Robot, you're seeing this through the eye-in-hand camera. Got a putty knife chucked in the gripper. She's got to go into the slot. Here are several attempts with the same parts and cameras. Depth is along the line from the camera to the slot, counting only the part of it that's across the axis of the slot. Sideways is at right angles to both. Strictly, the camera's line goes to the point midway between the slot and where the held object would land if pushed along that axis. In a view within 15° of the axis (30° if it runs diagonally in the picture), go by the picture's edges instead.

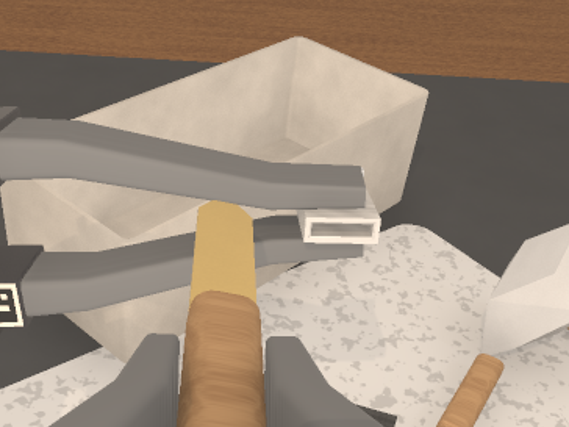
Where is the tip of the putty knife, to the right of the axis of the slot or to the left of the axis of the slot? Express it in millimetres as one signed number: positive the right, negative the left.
-31
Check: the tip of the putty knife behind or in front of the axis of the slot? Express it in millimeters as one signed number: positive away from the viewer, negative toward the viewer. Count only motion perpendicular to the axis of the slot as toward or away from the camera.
-16
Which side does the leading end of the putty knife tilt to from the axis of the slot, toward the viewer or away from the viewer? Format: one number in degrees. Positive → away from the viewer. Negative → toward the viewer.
-2.9
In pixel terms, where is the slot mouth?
[342, 230]
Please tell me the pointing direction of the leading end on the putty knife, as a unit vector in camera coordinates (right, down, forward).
[0.03, -0.54, 0.84]

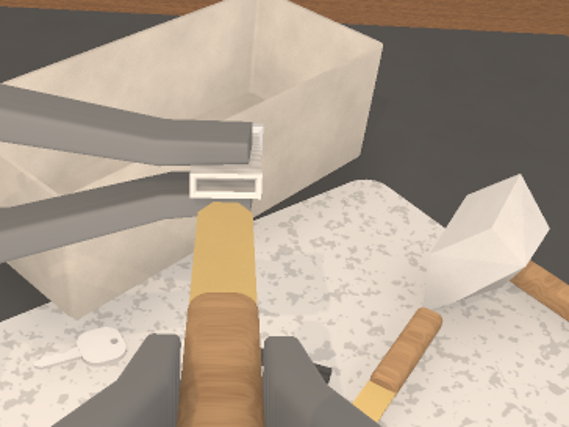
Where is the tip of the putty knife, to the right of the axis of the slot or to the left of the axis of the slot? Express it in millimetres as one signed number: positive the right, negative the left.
0
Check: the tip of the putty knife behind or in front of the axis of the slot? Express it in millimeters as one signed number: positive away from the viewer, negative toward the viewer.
0
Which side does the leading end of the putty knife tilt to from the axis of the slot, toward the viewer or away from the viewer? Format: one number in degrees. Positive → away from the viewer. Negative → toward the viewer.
0.0
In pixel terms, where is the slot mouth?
[225, 186]
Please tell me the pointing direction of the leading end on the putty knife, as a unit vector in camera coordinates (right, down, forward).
[0.03, -0.54, 0.84]

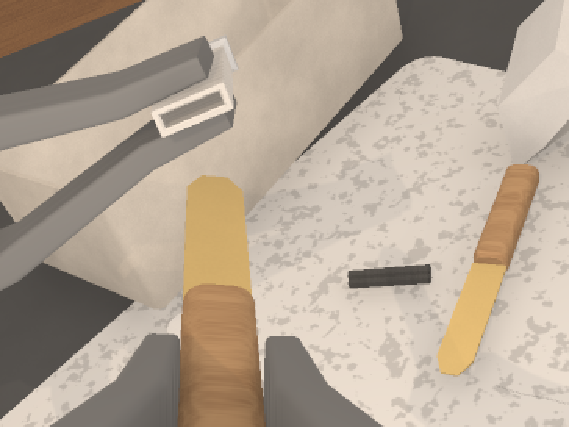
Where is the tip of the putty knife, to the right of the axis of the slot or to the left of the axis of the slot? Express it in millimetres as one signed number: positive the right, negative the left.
7
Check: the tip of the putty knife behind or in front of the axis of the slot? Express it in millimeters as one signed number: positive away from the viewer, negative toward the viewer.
16
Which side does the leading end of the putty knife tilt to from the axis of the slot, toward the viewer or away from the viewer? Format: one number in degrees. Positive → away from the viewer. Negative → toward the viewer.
-3.0
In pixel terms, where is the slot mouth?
[192, 110]
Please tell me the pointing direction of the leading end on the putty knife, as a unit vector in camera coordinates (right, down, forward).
[0.00, -0.61, 0.79]

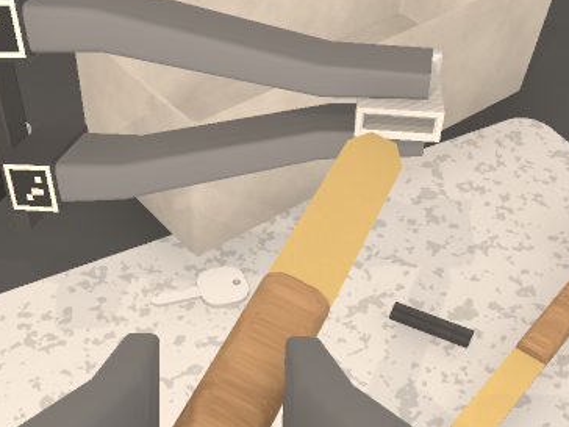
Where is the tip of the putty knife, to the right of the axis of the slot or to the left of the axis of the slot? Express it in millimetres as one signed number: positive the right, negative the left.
-4
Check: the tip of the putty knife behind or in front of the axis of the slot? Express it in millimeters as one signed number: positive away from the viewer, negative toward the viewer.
3
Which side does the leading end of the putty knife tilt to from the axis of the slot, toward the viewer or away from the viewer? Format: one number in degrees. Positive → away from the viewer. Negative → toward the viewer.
-7.5
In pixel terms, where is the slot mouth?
[398, 124]
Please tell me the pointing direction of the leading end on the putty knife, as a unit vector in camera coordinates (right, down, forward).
[0.43, -0.68, 0.59]

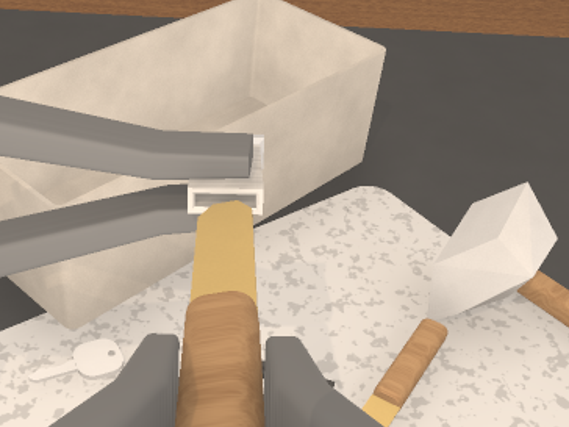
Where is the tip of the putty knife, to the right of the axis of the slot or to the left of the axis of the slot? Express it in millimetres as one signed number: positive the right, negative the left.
0
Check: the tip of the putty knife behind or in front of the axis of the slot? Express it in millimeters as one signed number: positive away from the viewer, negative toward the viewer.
0
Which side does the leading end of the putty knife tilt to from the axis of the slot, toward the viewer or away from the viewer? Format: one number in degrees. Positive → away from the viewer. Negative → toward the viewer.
0.0
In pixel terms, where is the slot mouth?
[225, 201]
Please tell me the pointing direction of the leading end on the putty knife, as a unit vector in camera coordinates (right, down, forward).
[0.03, -0.54, 0.84]

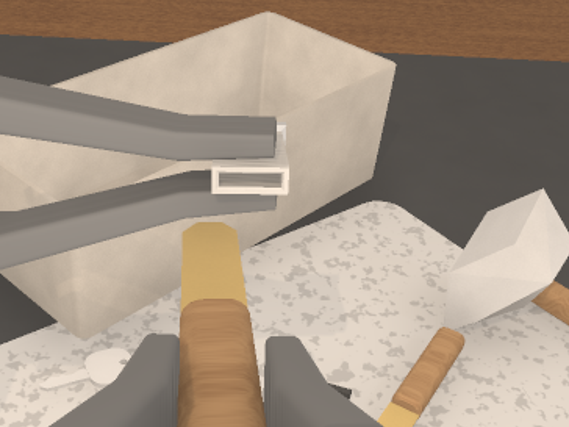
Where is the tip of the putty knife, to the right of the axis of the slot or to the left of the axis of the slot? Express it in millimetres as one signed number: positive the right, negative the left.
-11
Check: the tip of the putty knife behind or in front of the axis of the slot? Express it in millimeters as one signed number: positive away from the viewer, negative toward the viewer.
12
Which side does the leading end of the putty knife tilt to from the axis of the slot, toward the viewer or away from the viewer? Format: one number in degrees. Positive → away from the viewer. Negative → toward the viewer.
0.9
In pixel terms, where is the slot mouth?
[250, 180]
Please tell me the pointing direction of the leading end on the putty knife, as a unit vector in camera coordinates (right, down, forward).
[-0.02, -0.49, 0.87]

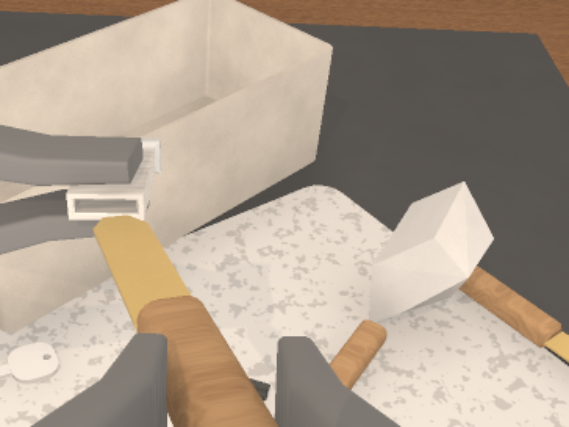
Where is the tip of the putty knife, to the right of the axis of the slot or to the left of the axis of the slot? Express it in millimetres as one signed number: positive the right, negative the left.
3
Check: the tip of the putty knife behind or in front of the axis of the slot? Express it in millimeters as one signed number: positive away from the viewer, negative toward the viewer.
1
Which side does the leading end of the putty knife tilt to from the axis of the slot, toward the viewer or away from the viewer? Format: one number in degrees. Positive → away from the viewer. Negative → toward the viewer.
8.3
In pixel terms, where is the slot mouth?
[105, 207]
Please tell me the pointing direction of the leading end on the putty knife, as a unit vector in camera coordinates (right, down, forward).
[-0.28, -0.50, 0.82]
